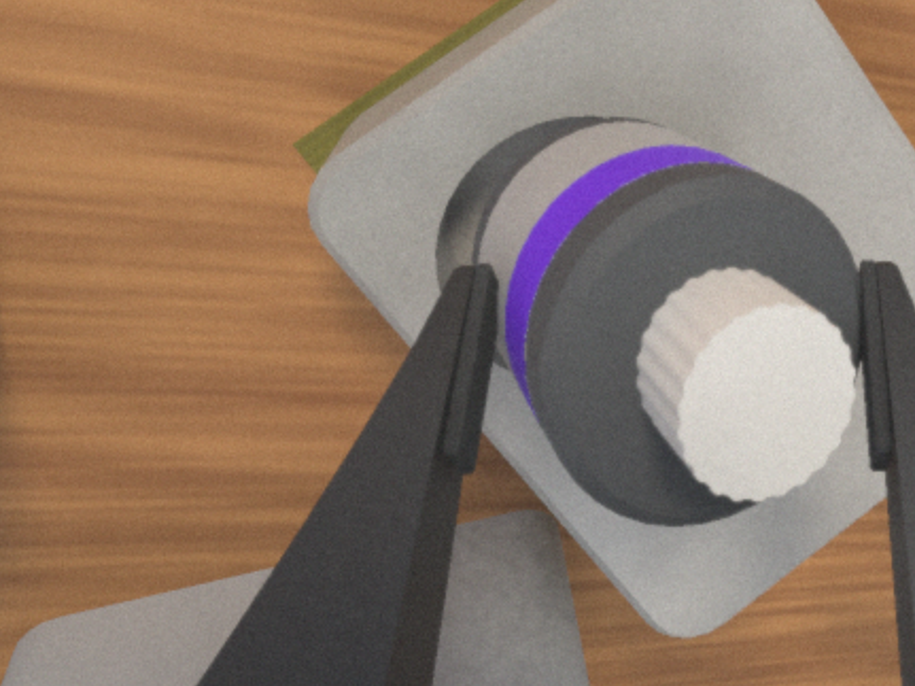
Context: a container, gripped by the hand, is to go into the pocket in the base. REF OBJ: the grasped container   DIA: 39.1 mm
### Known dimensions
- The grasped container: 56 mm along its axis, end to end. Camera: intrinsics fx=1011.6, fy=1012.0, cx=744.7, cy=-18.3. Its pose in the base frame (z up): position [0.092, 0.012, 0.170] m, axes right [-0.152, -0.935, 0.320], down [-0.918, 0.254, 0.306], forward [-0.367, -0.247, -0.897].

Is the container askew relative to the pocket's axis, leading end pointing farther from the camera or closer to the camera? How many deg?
3 deg farther
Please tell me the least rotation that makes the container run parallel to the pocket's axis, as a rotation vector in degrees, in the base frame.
[-14, -2, 3]
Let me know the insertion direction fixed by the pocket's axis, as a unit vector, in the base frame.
[-0.20, -0.08, -0.98]
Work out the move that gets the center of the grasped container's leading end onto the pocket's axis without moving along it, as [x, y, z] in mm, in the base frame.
[-3.1, 3.9, 0.3]
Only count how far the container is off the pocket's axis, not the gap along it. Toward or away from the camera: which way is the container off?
Toward the camera
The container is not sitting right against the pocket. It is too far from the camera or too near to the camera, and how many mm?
Too near to the camera, by 3.5 mm.
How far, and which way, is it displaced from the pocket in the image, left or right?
3.6 mm right
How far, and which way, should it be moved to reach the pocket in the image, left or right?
3.6 mm left
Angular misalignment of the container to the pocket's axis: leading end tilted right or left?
Left
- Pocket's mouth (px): x=580, y=251
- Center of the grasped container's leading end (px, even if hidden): x=603, y=246
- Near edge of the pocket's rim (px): x=560, y=118
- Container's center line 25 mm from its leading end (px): x=662, y=301
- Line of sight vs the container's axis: 24 deg
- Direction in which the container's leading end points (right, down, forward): [-0.42, -0.04, 0.91]
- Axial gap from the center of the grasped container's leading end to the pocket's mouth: 8.0 mm
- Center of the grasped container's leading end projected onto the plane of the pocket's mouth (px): x=600, y=226
